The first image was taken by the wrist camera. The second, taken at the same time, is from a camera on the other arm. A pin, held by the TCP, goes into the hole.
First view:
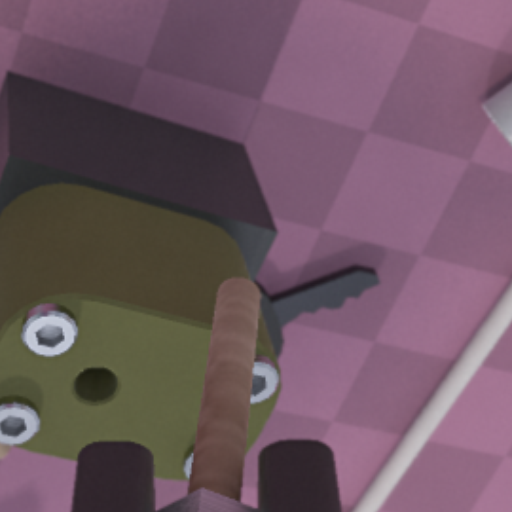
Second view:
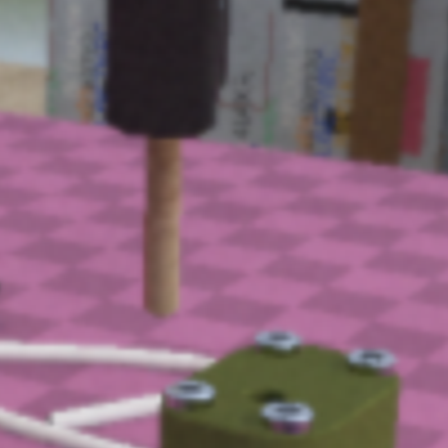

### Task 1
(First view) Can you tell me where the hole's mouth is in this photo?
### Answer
(96, 386)
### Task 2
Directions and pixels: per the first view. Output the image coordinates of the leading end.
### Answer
(239, 292)
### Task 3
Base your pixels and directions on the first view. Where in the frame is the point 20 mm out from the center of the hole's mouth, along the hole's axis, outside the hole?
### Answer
(109, 498)
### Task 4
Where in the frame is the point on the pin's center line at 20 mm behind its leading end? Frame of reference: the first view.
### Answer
(225, 402)
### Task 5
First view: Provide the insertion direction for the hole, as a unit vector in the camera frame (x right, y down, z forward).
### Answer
[-0.15, -0.53, 0.84]
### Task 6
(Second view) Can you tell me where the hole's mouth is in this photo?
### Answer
(265, 395)
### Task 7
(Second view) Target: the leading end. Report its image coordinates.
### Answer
(161, 310)
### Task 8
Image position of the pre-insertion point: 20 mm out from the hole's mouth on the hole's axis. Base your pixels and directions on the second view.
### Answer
(274, 252)
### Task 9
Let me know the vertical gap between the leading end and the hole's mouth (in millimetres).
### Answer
5.6
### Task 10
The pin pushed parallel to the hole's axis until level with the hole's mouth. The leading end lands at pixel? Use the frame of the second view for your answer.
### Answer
(159, 347)
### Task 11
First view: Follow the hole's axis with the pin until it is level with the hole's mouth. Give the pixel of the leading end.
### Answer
(231, 266)
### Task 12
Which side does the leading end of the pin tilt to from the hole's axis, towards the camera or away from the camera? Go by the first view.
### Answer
Away
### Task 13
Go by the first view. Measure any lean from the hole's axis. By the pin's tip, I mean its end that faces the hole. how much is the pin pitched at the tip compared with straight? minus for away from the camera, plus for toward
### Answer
-2°
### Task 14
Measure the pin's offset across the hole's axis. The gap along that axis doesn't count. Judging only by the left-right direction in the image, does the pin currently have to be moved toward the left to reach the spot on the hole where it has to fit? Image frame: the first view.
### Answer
Yes
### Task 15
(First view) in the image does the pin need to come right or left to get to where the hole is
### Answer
left
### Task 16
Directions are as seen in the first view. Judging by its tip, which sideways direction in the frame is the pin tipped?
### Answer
Right
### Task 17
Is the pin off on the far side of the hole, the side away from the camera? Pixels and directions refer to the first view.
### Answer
No
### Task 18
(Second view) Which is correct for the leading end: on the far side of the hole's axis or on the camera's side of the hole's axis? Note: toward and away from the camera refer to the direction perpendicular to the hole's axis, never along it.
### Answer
Far side
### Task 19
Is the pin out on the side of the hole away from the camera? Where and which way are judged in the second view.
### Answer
Yes
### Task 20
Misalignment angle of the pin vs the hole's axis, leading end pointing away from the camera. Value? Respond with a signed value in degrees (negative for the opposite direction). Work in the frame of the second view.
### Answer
14
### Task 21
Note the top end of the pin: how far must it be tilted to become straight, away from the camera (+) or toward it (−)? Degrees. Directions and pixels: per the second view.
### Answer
14°
